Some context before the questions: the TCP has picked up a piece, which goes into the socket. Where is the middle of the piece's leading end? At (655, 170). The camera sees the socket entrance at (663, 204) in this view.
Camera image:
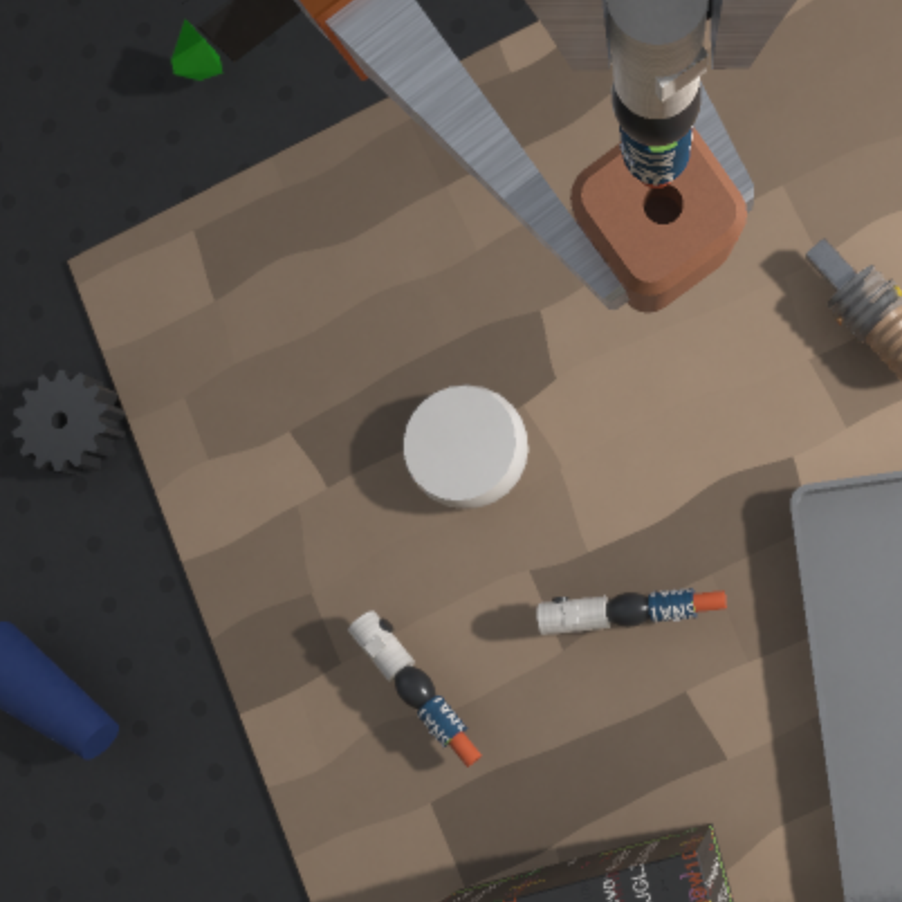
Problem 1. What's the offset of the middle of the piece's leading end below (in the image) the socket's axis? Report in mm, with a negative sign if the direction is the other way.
-3.2

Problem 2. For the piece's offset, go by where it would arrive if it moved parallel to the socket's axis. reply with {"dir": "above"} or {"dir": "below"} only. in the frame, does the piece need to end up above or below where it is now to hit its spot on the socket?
{"dir": "below"}

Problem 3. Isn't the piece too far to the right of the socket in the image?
No

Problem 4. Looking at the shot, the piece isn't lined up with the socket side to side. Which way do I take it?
Right

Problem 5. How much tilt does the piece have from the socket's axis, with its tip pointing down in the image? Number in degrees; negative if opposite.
+4

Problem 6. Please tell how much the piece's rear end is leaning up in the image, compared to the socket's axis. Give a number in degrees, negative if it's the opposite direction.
+4

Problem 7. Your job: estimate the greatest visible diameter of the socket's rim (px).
41 px

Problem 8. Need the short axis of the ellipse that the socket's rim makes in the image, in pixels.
40 px

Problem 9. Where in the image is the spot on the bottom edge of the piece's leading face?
(655, 189)

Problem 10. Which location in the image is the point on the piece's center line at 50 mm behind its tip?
(656, 56)

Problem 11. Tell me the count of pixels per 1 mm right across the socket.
5.3

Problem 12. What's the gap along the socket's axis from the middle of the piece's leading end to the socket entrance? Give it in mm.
Unclear from nearly end-on: roughly 4 to 27 mm. A look from the side would help.

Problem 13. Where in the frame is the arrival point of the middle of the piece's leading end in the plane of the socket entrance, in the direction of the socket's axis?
(654, 186)

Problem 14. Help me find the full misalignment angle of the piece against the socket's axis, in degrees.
4 degrees
